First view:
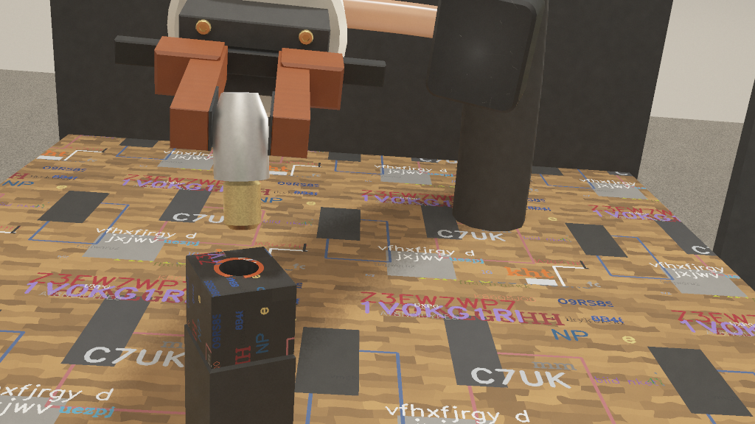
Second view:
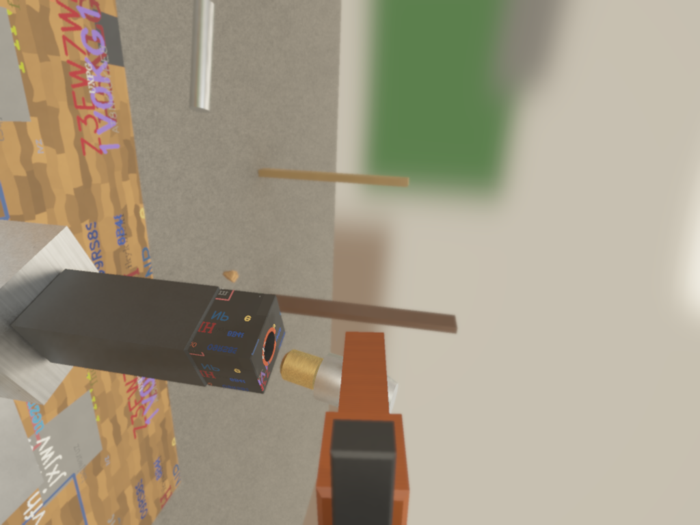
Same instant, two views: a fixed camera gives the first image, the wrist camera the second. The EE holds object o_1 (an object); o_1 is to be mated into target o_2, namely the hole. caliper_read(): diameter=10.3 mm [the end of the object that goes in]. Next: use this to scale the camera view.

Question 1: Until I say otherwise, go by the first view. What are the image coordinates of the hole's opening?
(238, 267)
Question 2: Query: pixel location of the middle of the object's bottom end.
(242, 227)
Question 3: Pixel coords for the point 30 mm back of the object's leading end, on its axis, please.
(240, 119)
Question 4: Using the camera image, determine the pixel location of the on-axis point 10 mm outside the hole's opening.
(239, 233)
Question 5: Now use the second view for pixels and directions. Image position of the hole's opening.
(269, 346)
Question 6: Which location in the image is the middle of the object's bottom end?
(285, 363)
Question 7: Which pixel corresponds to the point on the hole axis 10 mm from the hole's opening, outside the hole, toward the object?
(296, 350)
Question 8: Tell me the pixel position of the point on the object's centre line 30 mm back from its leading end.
(370, 391)
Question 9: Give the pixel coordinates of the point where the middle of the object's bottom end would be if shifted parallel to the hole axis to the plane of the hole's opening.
(260, 359)
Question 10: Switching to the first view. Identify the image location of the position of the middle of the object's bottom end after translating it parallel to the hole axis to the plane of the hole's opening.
(242, 255)
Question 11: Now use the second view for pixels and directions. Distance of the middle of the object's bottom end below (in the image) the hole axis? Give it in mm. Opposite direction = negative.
+4.8
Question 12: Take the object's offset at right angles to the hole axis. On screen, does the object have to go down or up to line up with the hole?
Up
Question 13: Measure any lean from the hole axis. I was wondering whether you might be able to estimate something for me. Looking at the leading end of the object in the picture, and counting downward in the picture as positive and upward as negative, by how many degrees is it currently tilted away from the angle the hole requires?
-9°
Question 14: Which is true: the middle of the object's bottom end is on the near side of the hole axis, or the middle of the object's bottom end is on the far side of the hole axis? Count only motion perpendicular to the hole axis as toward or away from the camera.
Near side
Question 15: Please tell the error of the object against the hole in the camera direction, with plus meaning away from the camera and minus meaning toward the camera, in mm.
-6.5 mm
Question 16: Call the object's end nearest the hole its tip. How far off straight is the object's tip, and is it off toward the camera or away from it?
7°, away from the camera
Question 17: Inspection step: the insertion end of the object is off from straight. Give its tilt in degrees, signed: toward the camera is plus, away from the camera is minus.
-7°
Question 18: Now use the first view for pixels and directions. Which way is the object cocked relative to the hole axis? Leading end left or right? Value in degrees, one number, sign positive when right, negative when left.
+2
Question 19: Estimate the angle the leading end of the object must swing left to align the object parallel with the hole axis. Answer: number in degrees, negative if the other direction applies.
+2
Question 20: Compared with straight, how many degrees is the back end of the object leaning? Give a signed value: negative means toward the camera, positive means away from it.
+11°
